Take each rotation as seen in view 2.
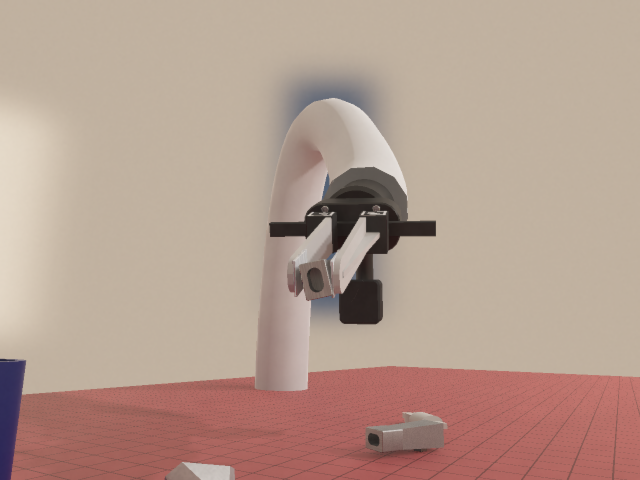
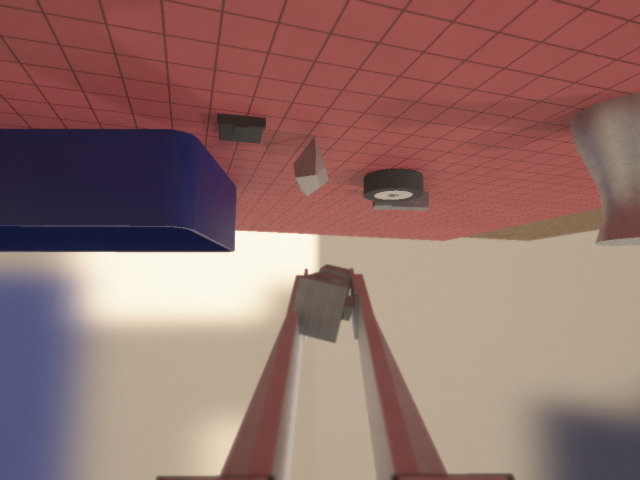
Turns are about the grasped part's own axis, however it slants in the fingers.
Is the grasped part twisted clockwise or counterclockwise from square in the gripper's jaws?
Clockwise
